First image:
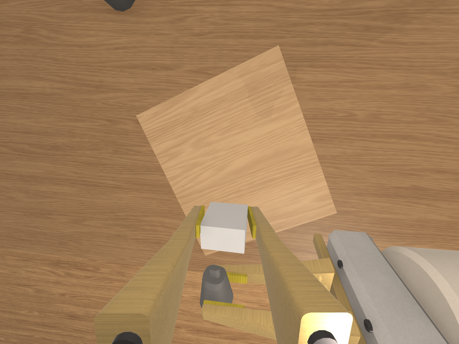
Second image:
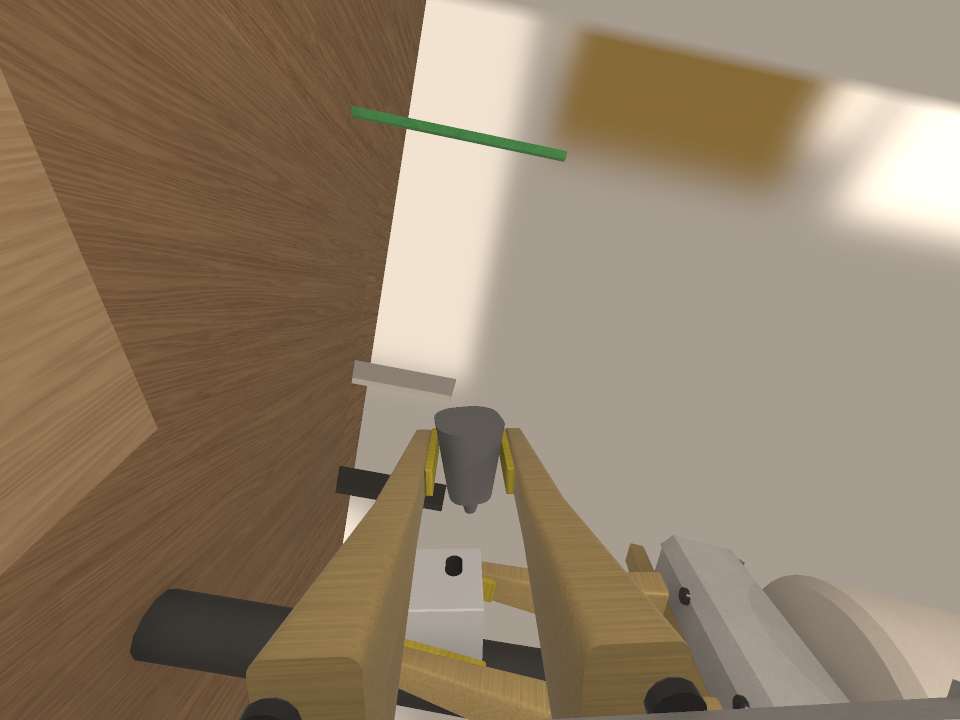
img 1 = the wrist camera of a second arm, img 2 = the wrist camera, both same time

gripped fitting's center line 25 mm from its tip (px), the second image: (468, 430)

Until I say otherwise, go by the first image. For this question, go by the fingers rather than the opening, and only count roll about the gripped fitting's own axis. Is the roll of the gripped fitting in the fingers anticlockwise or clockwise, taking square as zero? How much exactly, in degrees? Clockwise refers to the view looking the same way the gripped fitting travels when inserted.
anticlockwise, 11 degrees
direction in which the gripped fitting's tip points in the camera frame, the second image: [0.00, 0.98, 0.21]
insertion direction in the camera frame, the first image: [0.00, -0.93, -0.36]
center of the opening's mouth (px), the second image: (454, 565)

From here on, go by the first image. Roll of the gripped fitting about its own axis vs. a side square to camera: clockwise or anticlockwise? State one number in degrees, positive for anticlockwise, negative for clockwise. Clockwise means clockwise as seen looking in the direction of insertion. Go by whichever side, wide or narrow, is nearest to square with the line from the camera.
29
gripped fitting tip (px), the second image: (469, 507)

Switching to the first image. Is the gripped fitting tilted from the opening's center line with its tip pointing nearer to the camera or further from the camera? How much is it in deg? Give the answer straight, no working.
nearer, 1 degree

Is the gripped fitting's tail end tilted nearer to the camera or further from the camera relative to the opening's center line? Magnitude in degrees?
further, 1 degree
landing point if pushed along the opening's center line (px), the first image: (212, 244)
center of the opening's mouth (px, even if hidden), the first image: (218, 240)
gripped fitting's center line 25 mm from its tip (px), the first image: (216, 294)

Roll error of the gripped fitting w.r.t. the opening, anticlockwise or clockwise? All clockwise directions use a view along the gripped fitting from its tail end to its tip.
anticlockwise
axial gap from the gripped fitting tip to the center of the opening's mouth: 1.78 cm
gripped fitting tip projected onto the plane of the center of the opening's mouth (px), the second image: (467, 560)
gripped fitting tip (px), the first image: (213, 267)

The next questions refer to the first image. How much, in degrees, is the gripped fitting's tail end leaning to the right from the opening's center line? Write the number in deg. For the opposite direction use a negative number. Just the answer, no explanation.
2

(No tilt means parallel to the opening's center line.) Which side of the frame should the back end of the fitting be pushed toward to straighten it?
Left

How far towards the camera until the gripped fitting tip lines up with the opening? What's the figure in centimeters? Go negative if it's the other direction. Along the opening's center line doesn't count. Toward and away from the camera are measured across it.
-0.35

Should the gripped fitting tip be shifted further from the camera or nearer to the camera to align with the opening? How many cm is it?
further, 0.35 cm
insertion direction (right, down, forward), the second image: [-0.03, 0.98, 0.18]

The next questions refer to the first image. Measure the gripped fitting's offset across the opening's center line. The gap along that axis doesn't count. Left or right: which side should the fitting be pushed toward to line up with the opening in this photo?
right

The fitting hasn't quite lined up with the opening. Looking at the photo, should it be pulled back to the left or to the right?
It should be pulled back to the right.
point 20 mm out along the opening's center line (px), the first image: (218, 265)

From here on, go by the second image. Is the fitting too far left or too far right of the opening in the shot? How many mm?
Right, 4.1 mm

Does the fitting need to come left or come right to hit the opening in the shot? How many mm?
Left, 4.1 mm

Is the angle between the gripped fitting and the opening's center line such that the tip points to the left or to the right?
right

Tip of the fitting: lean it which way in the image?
Left
